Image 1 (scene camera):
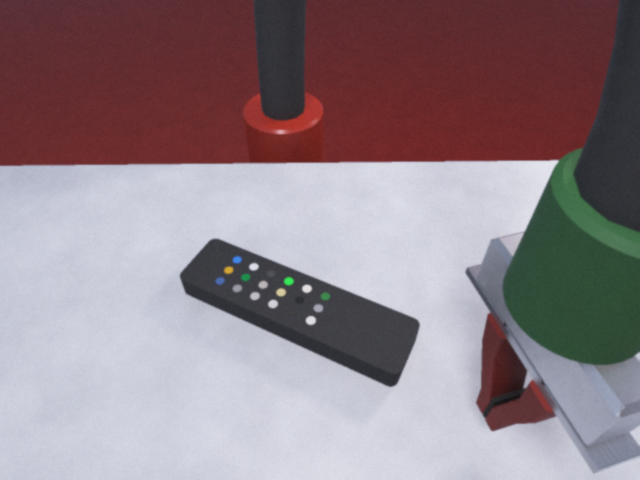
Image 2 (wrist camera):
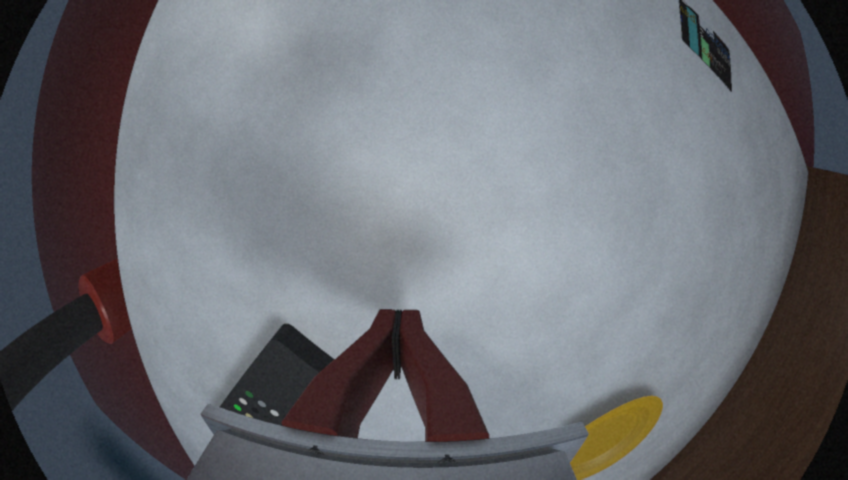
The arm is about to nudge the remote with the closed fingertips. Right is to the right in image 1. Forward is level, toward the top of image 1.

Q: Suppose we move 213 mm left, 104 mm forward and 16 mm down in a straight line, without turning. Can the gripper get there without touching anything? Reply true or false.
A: false
